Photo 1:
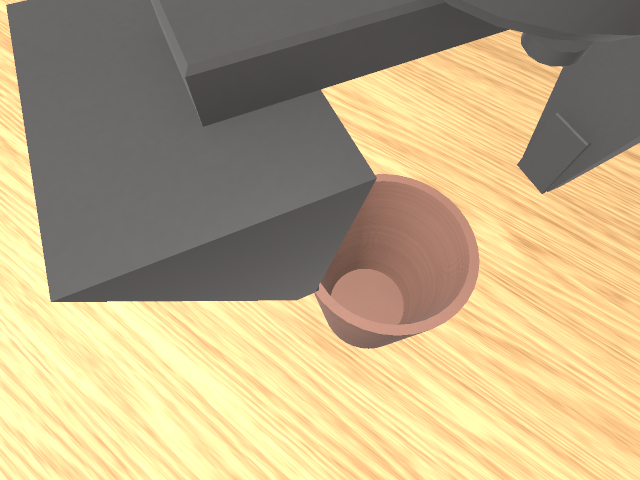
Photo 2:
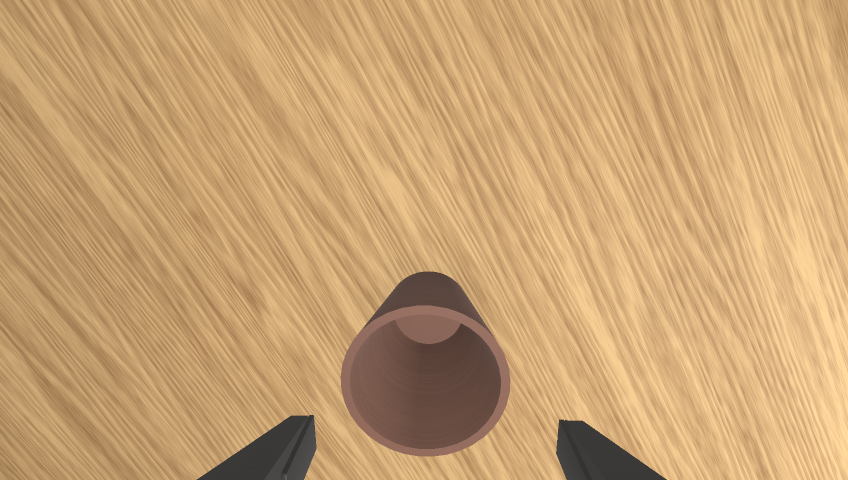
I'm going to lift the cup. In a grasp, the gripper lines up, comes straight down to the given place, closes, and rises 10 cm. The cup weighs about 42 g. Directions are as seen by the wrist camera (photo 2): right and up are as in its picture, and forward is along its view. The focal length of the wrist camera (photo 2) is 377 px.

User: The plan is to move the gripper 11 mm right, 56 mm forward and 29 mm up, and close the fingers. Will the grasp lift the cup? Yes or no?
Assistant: No

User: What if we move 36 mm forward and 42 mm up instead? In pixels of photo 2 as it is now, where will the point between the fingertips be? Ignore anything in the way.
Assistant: (432, 267)

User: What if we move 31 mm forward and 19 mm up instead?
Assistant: (432, 334)

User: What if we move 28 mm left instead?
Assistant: (330, 433)

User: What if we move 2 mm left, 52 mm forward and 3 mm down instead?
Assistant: (426, 375)

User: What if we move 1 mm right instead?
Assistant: (439, 433)

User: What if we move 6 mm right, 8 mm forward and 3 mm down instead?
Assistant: (453, 428)

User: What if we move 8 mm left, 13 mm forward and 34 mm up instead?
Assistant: (406, 301)

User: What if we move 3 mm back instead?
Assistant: (435, 440)
